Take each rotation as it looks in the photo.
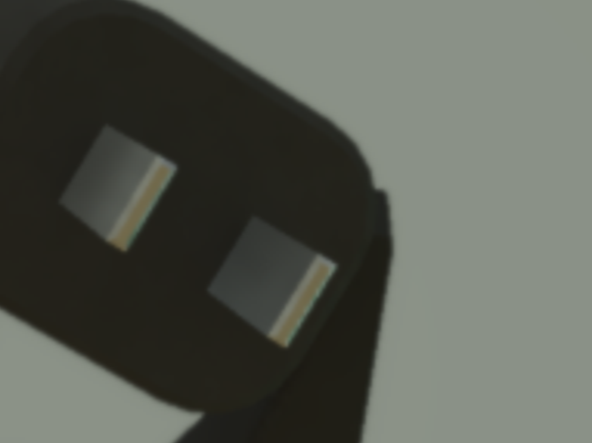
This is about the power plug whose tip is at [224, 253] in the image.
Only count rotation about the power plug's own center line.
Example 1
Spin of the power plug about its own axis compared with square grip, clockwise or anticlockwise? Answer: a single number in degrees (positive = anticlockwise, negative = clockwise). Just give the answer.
-22

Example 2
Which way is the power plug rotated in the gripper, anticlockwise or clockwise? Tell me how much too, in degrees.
clockwise, 22°
